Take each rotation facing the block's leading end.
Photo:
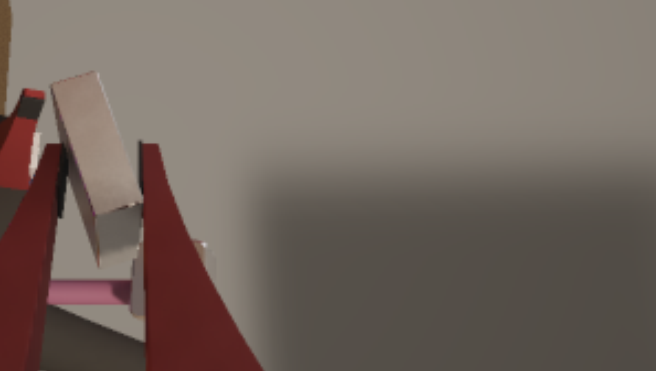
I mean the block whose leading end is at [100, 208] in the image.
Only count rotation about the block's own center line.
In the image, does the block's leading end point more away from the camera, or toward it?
Away
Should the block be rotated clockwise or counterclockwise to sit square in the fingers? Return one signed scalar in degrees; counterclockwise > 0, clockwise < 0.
19.0
